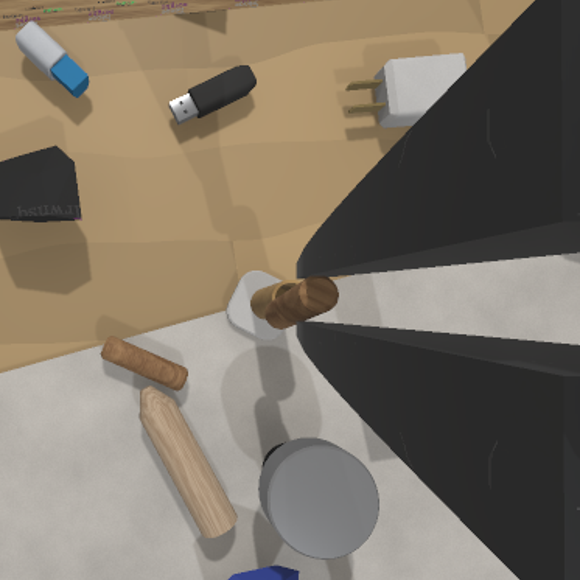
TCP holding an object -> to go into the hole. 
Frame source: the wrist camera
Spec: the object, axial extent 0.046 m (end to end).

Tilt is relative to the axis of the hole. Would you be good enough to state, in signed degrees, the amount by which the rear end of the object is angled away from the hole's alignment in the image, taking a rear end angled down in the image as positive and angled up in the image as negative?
-7°
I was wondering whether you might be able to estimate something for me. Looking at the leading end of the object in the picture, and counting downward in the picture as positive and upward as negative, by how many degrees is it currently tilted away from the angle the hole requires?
+7°
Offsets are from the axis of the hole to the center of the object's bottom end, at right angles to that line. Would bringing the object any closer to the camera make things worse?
Yes
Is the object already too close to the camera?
Yes
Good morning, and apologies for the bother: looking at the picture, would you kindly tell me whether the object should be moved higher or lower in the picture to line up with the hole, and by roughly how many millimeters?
Higher, by 6.1 mm
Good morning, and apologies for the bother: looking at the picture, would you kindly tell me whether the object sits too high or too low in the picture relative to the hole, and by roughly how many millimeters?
Too low, by 6.1 mm
